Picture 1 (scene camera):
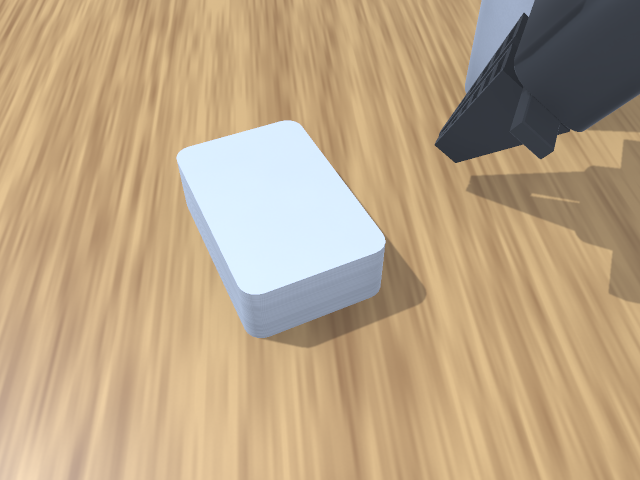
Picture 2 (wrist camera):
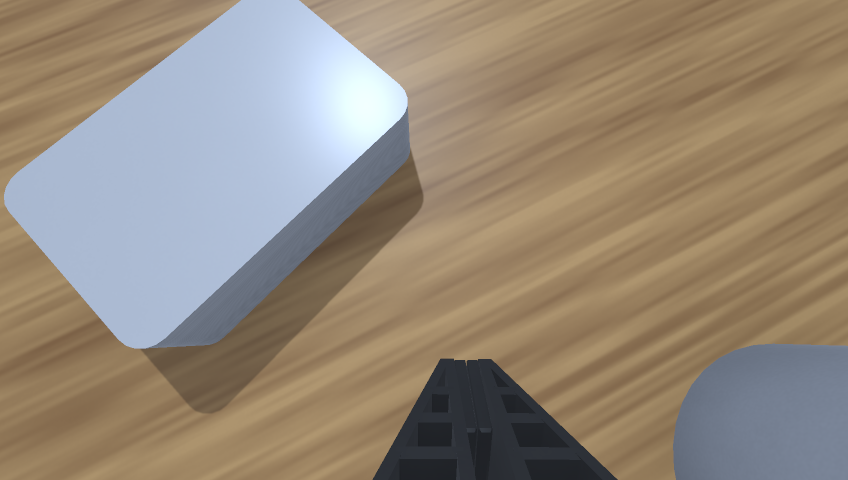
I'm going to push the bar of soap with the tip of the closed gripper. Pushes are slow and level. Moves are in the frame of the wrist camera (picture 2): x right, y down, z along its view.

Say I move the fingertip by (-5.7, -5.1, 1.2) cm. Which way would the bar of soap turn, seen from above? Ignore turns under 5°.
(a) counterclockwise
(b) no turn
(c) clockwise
b

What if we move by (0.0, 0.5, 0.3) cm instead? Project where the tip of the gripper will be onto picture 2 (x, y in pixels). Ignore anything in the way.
(462, 396)

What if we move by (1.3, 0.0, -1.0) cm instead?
(534, 401)

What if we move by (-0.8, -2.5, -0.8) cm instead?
(427, 272)

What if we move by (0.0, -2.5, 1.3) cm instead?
(459, 263)
